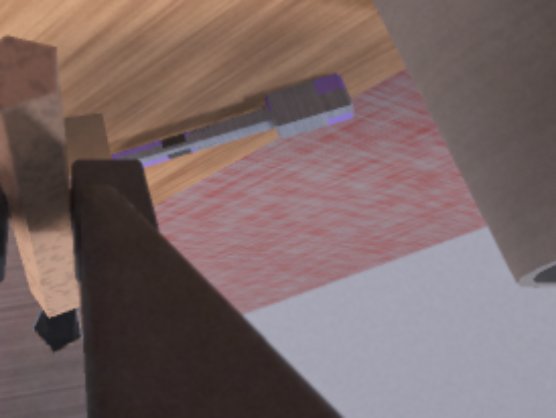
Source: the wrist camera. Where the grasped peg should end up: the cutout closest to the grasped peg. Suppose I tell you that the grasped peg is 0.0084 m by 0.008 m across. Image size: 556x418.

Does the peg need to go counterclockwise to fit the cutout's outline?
Yes
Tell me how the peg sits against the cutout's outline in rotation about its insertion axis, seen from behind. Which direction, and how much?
Clockwise, 8 degrees
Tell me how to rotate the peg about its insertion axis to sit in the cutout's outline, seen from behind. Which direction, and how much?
Counterclockwise, 8 degrees
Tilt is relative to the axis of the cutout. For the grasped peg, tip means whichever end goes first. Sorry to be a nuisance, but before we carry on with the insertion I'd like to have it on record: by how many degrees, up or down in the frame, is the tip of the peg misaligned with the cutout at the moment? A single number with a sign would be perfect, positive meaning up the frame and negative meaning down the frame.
-2°
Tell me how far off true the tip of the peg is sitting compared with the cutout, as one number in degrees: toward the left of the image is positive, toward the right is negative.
-4°
